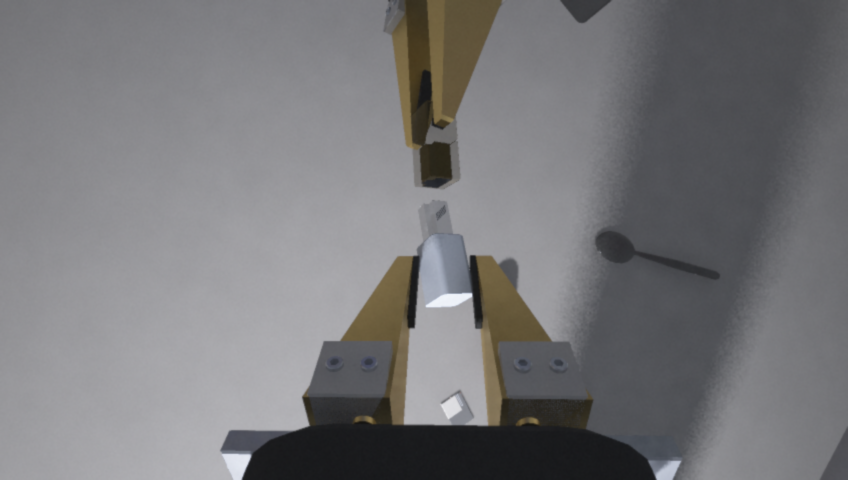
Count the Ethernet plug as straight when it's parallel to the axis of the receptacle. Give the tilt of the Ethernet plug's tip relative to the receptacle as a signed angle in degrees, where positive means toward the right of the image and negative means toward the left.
-6.1°
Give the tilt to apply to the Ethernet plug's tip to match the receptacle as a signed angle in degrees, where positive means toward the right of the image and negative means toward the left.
+6.1°
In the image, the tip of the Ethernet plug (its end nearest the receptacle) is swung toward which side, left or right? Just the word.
left
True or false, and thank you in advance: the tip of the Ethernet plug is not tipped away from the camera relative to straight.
False
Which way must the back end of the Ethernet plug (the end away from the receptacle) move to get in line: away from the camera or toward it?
Away from the camera
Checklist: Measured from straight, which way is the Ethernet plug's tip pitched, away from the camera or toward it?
The tip is pitched 11.5° away from the camera.
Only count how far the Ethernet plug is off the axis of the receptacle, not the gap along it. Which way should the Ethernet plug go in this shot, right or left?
It should go right.
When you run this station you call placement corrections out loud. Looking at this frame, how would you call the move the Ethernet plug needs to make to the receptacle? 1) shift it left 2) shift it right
2
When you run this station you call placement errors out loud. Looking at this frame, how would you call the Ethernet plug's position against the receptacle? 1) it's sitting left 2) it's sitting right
1
